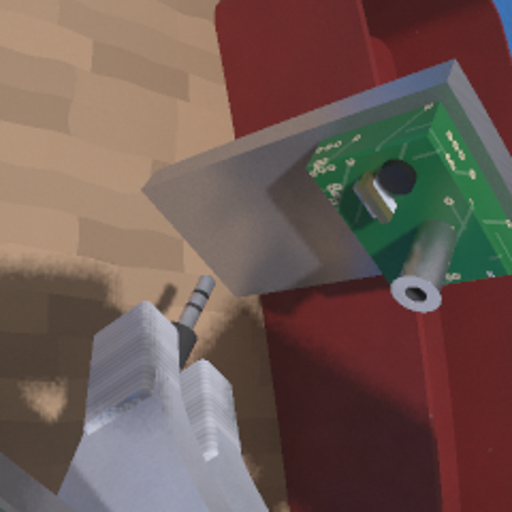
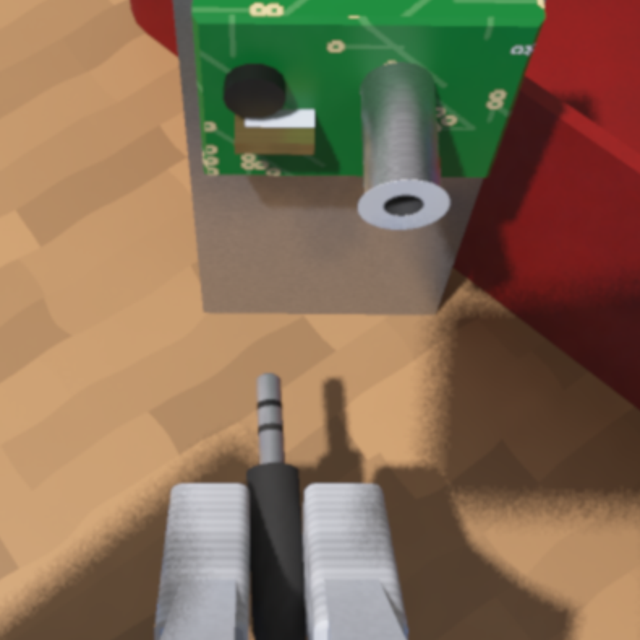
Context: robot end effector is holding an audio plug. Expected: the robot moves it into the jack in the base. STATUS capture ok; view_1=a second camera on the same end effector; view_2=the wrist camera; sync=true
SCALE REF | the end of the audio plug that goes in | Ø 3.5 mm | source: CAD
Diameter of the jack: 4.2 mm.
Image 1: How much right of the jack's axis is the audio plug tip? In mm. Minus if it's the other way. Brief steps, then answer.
Tip at [208, 278], jack at [415, 294]
Gap along the axis ≈ 1.3 mm
Pushed straight in, it lands at [211, 274]
Its miss has a component of 191.8 px left
Scale that way ≈ 5.24 px/mm
Offset = 191.8 / 5.24 = 36.6 mm
=> -36.6
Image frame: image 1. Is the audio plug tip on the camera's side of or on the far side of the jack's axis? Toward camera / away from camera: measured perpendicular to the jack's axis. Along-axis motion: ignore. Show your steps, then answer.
Image 1: tip at [208, 278], jack at [415, 294]
Image 2: tip at [268, 376], jack at [403, 205]
Let g be the gap along the axis, d the offset away from image 1's camera, and s the offset to the right in image 1
s ≈ -36.6 mm
In image 1 it looks 11.9 mm out along the axis: 0.79 g + 0.6 d + 0.11 s = 11.9
In image 2 it looks -19.8 mm across the axis (right is positive): 0.49 d + 0.87 s = -19.8
Solving: g = 1.5 mm, d = 24.6 mm
=> Far side
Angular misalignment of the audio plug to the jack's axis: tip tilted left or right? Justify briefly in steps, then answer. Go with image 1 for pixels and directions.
Tip at [208, 278]
10 mm back along its center line: [189, 316]
If it were straight, that would be at [186, 315]
The difference has a component of 3.4 px right
At about 5.0 px/mm, that's 3.4 / 5.0 = 0.7 mm
Its tail end leans asin(0.7 / 10) = 4° that way, so its tip points left
=> Left
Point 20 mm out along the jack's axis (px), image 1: [379, 386]
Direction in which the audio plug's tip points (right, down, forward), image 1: [0.43, -0.73, 0.53]
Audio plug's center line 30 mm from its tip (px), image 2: [278, 591]
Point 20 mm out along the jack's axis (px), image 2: [412, 386]
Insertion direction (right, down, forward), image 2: [0.01, -0.92, 0.40]
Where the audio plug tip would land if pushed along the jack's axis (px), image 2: [268, 368]
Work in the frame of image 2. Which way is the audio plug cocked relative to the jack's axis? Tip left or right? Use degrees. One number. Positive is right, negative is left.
-3
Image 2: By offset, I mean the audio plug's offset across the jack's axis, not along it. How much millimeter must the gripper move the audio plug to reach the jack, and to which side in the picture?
16.3 mm to the right
